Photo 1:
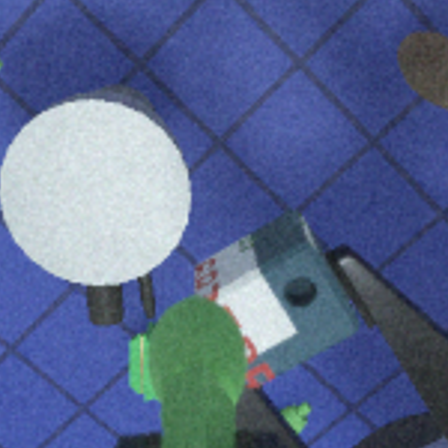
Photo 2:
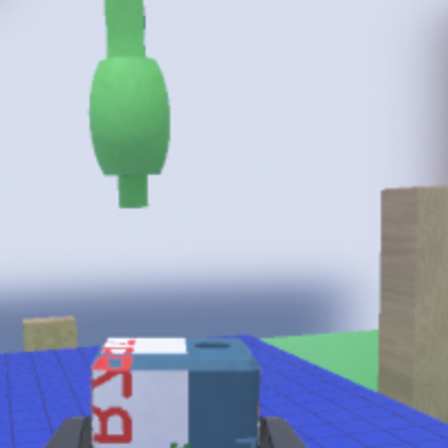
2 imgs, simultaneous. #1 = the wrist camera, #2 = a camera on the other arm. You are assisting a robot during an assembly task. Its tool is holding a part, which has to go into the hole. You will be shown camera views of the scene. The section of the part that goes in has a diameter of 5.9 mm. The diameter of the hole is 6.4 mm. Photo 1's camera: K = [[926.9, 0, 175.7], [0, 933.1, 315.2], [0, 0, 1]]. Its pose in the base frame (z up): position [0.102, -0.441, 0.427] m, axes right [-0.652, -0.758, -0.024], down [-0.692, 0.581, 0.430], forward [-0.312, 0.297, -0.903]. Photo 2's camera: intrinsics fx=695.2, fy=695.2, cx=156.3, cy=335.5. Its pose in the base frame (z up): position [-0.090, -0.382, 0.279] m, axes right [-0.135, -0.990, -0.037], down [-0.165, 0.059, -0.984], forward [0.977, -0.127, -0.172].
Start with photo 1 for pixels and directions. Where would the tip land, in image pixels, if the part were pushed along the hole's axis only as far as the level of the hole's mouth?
[192, 259]
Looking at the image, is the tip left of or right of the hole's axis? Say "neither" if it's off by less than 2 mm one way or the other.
Left
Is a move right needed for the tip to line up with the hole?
Yes
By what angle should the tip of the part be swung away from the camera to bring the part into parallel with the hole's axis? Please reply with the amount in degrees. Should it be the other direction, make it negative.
3
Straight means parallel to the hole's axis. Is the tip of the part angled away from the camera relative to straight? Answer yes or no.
no
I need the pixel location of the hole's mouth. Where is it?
[300, 292]
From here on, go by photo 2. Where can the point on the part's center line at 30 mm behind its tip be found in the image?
[126, 46]
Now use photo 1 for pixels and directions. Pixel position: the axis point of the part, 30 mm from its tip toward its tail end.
[199, 403]
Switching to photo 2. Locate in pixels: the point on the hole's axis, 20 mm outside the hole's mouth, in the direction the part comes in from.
[213, 232]
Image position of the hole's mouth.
[212, 345]
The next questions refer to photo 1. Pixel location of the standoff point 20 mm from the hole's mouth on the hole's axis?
[314, 335]
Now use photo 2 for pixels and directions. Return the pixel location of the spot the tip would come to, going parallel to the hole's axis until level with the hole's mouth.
[134, 329]
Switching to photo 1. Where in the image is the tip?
[195, 309]
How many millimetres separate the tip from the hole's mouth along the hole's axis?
24.5 mm
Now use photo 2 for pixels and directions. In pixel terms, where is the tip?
[133, 207]
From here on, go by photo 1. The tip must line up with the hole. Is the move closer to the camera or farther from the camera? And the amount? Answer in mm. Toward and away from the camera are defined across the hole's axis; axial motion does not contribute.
Farther, 11.6 mm
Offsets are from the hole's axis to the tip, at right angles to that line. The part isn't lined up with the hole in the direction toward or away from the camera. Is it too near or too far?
Too near
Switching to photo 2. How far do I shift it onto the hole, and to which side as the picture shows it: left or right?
14.8 mm to the right
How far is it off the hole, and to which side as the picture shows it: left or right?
14.8 mm to the left
